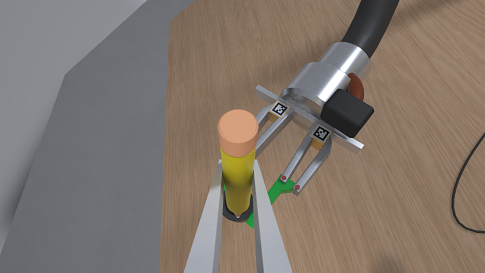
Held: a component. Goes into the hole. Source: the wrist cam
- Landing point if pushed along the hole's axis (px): (239, 217)
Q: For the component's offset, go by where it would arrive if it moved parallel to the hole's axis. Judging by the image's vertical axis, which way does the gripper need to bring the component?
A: Up
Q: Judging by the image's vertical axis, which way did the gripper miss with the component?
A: Down
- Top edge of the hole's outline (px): (236, 191)
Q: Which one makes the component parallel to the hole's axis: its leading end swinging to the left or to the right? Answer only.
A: Right
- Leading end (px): (238, 216)
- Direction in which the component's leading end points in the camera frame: [0.00, 0.53, 0.85]
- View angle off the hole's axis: 11 degrees
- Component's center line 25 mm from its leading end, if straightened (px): (233, 214)
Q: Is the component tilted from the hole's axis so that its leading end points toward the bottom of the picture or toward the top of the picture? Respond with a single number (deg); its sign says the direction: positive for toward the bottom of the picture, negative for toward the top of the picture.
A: +11
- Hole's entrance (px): (236, 202)
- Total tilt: 14 degrees
